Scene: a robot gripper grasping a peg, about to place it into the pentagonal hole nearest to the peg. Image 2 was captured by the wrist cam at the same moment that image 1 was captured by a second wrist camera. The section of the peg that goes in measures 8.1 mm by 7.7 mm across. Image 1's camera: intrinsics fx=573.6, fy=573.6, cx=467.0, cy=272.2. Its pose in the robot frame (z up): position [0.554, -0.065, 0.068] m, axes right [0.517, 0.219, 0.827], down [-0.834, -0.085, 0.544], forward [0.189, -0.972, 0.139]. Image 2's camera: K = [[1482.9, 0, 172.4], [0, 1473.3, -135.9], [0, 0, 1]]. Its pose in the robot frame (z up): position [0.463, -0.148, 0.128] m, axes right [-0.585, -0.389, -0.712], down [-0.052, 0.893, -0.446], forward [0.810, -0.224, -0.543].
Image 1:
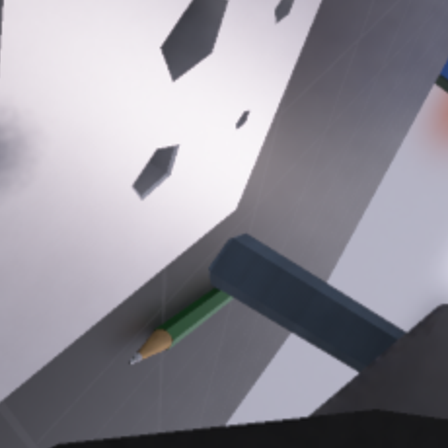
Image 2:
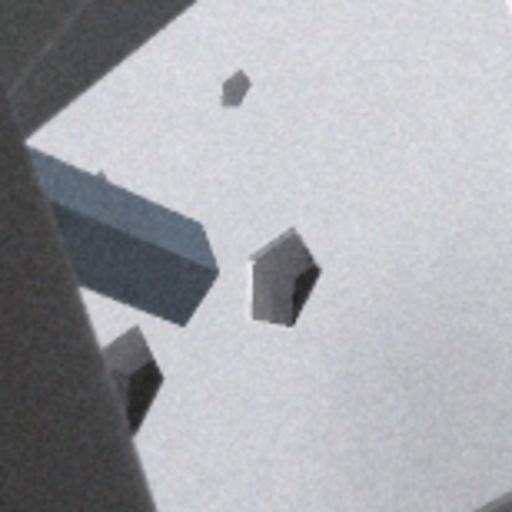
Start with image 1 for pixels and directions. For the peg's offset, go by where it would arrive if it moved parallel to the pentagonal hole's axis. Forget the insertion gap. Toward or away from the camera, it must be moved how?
Away from the camera
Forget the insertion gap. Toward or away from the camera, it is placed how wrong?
Too much toward the camera
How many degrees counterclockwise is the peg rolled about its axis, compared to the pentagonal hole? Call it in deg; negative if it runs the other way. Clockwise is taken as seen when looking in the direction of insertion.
-9
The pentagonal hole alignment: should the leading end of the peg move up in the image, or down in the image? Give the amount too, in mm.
5 mm up
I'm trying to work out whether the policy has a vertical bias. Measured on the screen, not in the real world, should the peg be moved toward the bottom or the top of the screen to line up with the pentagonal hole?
Top
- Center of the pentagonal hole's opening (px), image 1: (156, 171)
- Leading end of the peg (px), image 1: (223, 255)
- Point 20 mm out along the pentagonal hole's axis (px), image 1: (287, 253)
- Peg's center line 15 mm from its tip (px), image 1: (323, 316)
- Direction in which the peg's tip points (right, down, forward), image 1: [-0.83, -0.54, -0.14]
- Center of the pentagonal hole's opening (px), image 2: (279, 280)
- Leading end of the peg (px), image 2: (186, 277)
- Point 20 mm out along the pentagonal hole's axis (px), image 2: (107, 206)
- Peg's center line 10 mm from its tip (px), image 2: (90, 237)
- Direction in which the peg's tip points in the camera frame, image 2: [0.72, 0.45, 0.54]
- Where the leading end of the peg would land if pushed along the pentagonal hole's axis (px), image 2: (304, 326)
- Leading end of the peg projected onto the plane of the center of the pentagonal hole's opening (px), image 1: (127, 195)
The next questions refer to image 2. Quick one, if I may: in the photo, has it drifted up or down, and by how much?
Down, 3 mm
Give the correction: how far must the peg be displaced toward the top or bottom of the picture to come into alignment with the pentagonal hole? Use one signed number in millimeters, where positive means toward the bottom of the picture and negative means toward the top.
-3 mm
